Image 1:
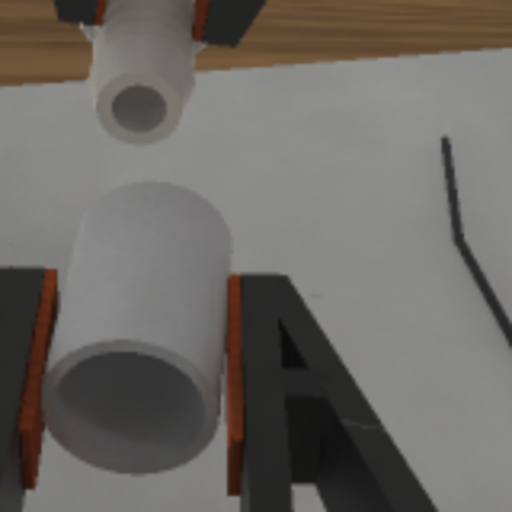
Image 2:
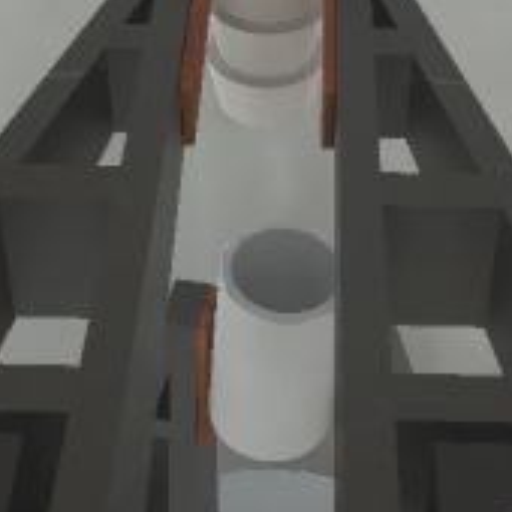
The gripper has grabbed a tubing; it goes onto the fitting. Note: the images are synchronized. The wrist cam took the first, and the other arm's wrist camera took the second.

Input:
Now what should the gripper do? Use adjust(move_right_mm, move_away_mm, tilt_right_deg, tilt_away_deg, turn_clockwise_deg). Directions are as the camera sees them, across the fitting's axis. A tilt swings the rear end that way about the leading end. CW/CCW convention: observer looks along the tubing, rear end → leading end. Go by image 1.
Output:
adjust(-3.1, -0.4, 3, 0, 0)
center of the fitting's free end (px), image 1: (139, 109)
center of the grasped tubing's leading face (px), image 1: (155, 244)
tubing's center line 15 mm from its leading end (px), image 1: (141, 333)
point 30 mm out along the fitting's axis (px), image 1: (126, 252)
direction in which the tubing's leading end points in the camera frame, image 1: [0.07, -0.54, 0.84]
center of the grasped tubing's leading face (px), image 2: (285, 269)
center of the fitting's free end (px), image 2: (265, 98)
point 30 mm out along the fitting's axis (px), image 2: (261, 282)
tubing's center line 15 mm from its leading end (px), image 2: (276, 350)
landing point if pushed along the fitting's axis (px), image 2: (291, 98)
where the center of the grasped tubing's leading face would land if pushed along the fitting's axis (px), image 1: (163, 113)
